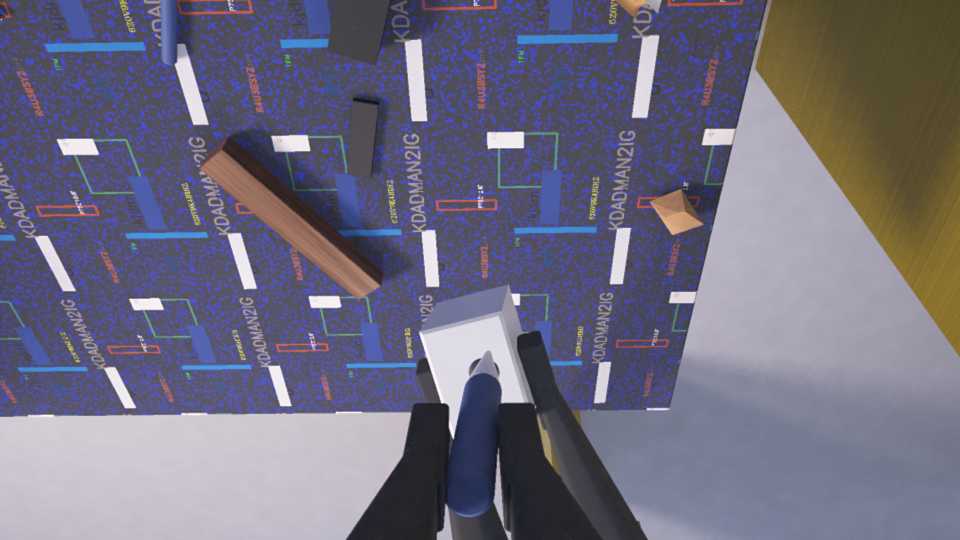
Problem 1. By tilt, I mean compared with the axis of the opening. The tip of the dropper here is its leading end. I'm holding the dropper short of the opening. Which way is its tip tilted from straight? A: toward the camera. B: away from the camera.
B
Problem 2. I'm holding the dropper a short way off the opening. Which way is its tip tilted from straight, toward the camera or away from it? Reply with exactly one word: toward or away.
away
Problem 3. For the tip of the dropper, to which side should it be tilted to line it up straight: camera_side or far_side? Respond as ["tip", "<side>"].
["tip", "camera_side"]
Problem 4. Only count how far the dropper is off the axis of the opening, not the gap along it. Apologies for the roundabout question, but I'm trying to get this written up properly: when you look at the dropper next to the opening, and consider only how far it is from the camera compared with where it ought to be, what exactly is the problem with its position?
It's too close to the camera
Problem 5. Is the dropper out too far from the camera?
No
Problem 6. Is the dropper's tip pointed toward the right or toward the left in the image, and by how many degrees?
Toward the left, 2°
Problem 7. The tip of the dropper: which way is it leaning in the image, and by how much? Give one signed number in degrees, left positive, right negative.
2°
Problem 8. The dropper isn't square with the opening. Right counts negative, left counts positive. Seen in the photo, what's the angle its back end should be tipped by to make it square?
2°
